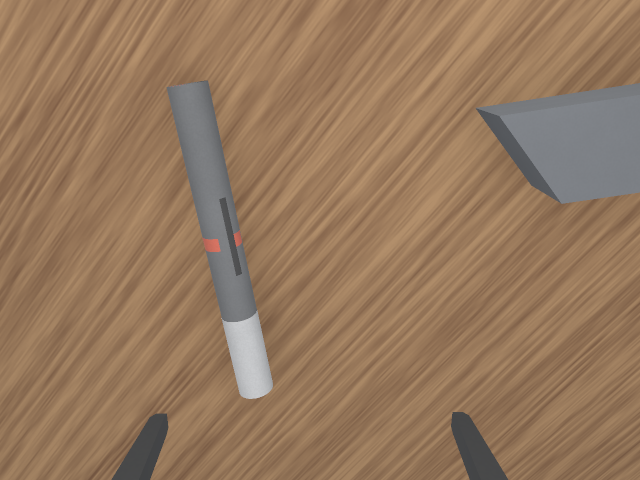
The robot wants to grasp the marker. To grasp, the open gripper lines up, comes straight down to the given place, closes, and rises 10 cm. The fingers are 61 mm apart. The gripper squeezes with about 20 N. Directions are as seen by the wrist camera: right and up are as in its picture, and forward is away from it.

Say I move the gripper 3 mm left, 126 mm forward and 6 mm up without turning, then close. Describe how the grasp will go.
A finger hits the marker on the way in.

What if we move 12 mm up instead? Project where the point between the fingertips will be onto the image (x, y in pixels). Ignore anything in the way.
[310, 365]

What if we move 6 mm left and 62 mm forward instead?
[295, 356]

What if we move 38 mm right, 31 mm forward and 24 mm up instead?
[451, 292]

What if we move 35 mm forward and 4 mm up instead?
[312, 364]

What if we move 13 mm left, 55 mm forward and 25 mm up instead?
[272, 281]

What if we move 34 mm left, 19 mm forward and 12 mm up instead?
[177, 344]

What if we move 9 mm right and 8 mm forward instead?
[351, 407]

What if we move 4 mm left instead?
[292, 419]
